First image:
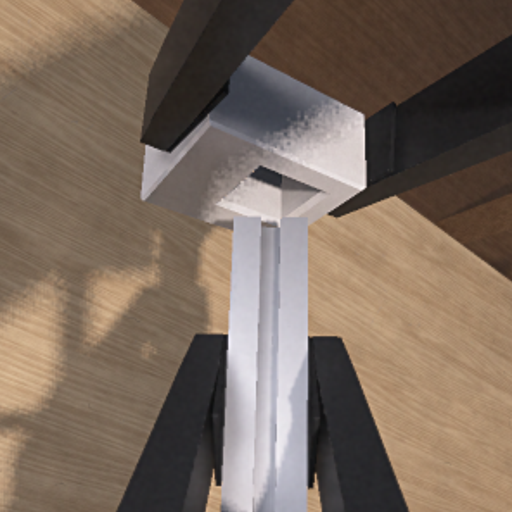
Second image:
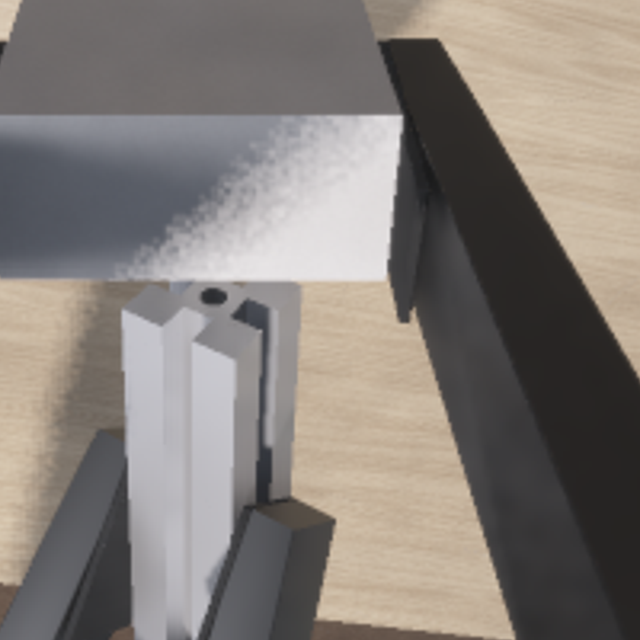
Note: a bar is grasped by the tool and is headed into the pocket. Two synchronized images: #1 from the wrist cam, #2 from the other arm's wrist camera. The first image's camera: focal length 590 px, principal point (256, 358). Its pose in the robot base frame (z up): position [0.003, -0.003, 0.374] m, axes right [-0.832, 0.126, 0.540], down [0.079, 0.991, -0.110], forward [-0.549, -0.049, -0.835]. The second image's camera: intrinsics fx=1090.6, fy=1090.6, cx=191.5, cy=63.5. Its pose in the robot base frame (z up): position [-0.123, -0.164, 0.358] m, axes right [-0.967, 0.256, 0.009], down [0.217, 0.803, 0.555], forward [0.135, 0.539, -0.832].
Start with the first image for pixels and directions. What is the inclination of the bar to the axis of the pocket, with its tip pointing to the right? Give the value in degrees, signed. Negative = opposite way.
0

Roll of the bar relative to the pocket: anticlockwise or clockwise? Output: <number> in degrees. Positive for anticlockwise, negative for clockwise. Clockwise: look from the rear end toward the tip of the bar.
+33

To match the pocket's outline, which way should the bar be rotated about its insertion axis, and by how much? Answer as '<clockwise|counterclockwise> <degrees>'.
clockwise 33

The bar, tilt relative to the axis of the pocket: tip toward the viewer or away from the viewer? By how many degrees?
0°

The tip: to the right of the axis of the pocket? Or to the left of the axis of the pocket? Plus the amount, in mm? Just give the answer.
0 mm

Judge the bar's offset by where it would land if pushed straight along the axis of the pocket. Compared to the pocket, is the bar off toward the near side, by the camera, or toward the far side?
Toward the near side, 5 mm.
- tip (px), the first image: (270, 234)
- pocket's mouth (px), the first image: (271, 199)
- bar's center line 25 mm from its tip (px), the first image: (268, 316)
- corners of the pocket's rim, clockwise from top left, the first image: (222, 204), (261, 169), (322, 194), (280, 224)
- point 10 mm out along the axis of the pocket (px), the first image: (271, 229)
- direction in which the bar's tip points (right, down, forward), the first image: [0.03, -0.96, 0.28]
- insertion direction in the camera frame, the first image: [0.03, -0.96, 0.28]
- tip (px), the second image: (213, 296)
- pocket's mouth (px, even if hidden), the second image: (234, 199)
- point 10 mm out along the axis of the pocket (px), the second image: (233, 253)
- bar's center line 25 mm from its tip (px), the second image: (212, 418)
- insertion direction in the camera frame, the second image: [0.00, -0.89, -0.46]
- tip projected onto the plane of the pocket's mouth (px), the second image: (214, 216)
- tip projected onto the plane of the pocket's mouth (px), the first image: (271, 189)
